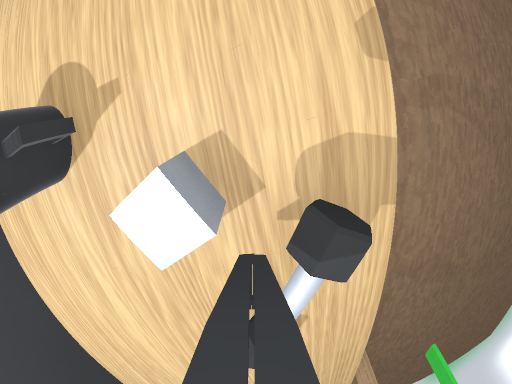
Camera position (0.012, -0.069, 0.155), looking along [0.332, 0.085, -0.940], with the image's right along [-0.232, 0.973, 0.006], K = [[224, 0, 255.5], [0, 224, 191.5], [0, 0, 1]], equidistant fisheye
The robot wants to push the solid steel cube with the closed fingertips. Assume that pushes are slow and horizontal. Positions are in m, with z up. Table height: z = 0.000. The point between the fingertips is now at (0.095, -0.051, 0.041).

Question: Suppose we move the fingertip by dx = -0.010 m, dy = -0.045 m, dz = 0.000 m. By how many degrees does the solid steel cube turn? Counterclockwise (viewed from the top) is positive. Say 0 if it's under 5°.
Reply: 0
